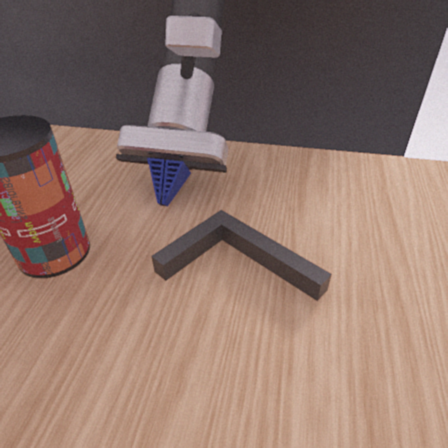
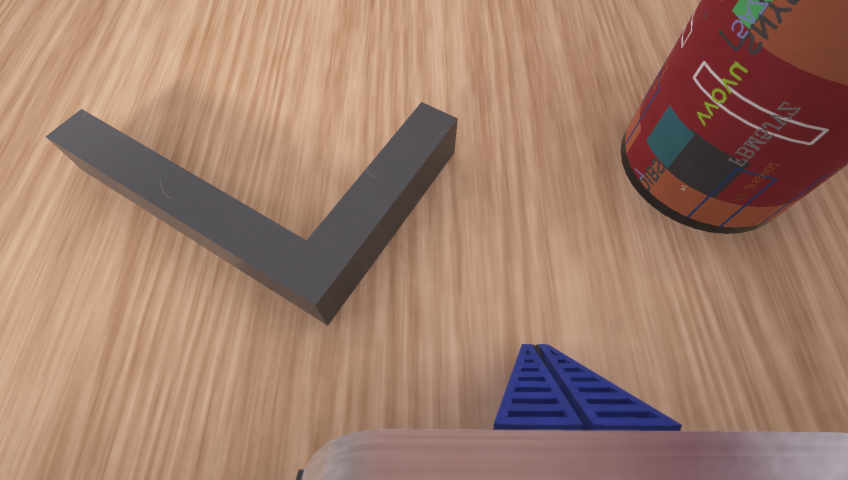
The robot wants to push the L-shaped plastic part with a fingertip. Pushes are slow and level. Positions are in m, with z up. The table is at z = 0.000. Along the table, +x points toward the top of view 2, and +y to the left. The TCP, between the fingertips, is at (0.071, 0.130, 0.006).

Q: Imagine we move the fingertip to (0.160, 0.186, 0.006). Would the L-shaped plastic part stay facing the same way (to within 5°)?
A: No.
